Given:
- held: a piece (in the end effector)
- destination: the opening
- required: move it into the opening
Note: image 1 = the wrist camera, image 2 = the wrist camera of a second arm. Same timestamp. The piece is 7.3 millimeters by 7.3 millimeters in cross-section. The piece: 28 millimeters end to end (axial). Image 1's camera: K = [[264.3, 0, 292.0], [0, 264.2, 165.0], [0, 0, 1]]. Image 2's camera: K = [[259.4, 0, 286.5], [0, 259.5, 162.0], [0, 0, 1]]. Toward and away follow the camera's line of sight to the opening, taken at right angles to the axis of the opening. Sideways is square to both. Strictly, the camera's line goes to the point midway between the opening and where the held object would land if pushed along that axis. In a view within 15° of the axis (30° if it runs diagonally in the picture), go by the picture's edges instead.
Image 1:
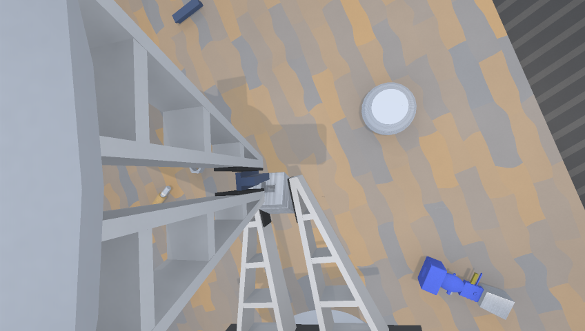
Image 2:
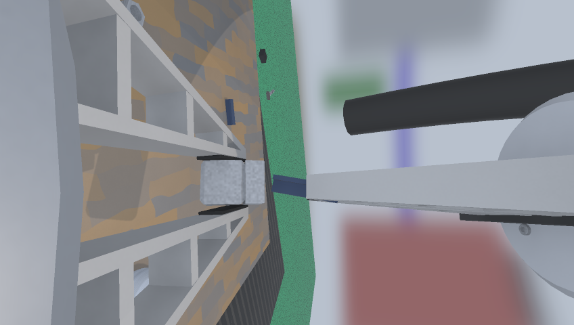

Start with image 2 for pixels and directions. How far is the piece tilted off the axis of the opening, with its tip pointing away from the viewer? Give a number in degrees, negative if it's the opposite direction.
24

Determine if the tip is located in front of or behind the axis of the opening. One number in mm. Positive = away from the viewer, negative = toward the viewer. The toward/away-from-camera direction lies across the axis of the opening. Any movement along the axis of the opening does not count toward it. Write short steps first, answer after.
Image 2: tip at (273, 183), opening at (262, 183)
Image 1: tip at (262, 176), opening at (267, 188)
Let g be the gap along the axis, d the offset away from image 2's camera, and s the offset downward in image 2
s ≈ -0.2 mm
In image 2 it looks 5.1 mm out along the axis: 0.99 g - 0.14 d = 5.1
In image 1 it looks -3.3 mm across the axis (down is positive): -0.77 d - 0.63 s = -3.3
Solving: g = 5.8 mm, d = 4.4 mm
Answer: 4.4

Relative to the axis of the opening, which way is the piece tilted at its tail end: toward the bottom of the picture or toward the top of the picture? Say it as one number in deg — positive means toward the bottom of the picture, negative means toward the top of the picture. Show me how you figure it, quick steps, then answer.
Tip at (273, 183)
10 mm back along its center line: (295, 187)
If it were straight, that would be at (295, 183)
The difference has a component of 3.7 px toward the bottom of the picture
At about 2.28 px/mm, that's 3.7 / 2.28 = 1.6 mm
Its tail end leans asin(1.6 / 10) = 9° that way, so its tip points toward the top of the picture
Answer: 9

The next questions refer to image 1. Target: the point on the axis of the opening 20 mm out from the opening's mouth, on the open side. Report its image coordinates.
(248, 175)

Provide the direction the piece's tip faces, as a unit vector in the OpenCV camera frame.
[0.12, -0.03, 0.99]

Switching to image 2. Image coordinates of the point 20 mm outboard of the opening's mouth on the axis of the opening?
(307, 183)

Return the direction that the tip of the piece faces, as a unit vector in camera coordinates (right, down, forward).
[-0.97, -0.15, 0.20]

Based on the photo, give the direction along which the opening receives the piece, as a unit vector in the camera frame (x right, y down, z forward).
[-0.97, -0.02, -0.23]

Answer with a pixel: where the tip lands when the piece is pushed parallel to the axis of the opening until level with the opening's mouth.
(260, 183)

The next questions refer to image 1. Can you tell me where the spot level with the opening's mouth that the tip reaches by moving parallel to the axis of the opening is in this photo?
(266, 180)

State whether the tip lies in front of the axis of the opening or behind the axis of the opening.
Behind
